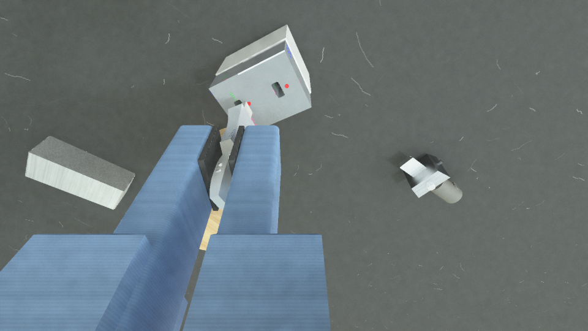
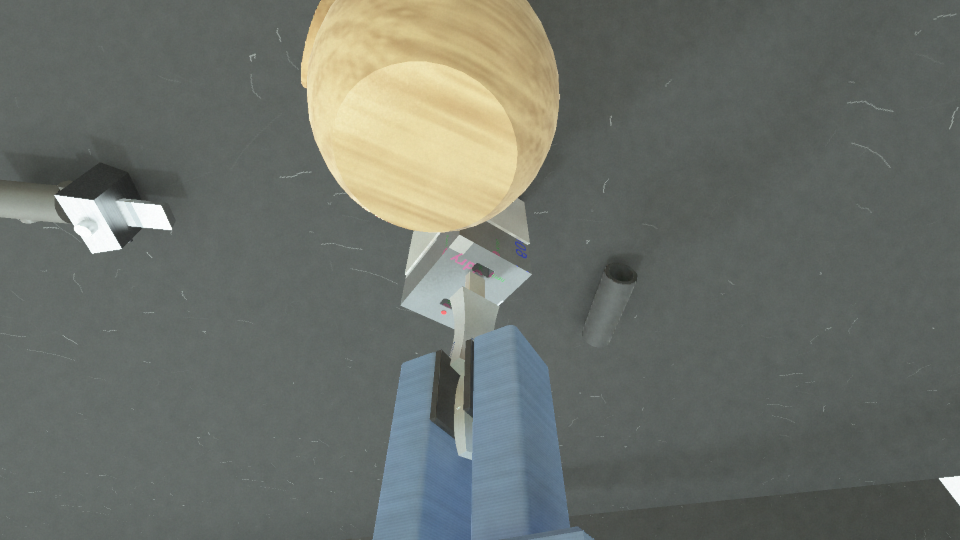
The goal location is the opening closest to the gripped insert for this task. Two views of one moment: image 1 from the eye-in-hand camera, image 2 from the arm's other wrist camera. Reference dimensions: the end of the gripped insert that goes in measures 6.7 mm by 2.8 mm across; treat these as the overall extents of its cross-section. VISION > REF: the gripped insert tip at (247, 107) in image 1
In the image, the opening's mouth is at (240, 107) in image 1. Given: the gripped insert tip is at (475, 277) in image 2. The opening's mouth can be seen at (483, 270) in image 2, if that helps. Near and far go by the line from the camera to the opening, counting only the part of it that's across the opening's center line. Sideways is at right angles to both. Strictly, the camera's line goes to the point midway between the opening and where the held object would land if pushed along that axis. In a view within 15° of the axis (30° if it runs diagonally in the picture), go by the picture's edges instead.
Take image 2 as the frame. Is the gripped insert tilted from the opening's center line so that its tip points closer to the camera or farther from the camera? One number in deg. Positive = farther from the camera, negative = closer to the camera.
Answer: 0.0
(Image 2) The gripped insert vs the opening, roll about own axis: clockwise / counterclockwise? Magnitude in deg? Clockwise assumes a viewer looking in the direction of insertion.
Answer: 3.2° clockwise
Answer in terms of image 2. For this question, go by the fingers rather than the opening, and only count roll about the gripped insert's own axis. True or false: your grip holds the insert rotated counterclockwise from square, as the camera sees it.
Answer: True
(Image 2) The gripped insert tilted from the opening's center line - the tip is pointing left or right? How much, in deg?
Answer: 0.0°
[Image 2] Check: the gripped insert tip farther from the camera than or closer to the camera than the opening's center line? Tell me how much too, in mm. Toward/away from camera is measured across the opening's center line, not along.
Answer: 2.0 mm farther
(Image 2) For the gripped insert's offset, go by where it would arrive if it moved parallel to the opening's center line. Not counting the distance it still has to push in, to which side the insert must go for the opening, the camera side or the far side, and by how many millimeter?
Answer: To the camera side, 2.0 mm.
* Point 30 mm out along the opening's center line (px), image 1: (229, 141)
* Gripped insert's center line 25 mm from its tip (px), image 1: (238, 135)
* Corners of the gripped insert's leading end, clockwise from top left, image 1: (241, 103), (246, 101), (252, 112), (247, 114)
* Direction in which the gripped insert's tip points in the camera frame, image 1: [0.00, -0.65, 0.76]
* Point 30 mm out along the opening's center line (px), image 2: (483, 339)
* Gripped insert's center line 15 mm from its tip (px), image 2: (474, 309)
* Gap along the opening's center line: 1.2 mm
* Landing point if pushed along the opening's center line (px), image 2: (475, 275)
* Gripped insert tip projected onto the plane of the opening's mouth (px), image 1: (247, 106)
